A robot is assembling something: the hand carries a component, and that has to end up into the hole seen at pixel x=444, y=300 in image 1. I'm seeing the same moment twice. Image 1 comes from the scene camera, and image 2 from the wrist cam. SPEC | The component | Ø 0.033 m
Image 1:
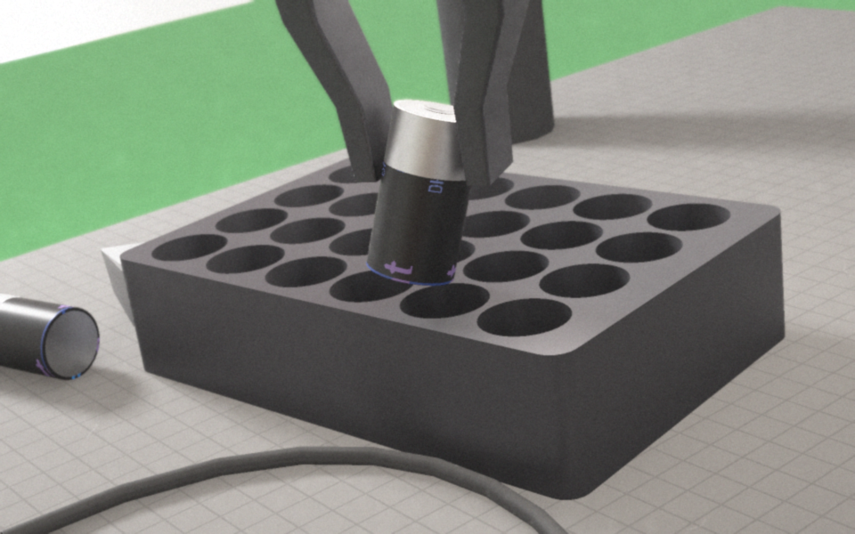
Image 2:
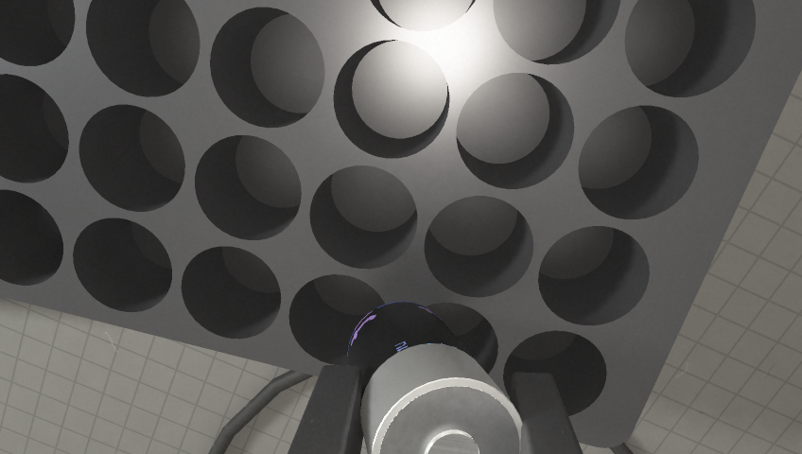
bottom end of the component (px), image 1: (410, 271)
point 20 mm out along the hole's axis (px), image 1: (437, 249)
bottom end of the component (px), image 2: (400, 352)
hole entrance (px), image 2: (446, 348)
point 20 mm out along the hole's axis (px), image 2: (448, 384)
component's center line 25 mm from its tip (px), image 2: (416, 384)
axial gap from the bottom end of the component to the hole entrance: 0.9 cm
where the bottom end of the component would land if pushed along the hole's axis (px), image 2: (402, 337)
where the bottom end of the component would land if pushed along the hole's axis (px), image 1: (413, 294)

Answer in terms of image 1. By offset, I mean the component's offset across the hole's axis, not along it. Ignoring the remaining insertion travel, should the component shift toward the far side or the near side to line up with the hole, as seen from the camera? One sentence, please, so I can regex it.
It should shift toward the near side.

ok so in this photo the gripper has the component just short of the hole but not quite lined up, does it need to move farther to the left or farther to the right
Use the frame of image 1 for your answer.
farther to the right

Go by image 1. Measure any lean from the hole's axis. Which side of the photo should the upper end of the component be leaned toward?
The left.

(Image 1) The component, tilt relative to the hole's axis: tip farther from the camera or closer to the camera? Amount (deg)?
3 deg closer
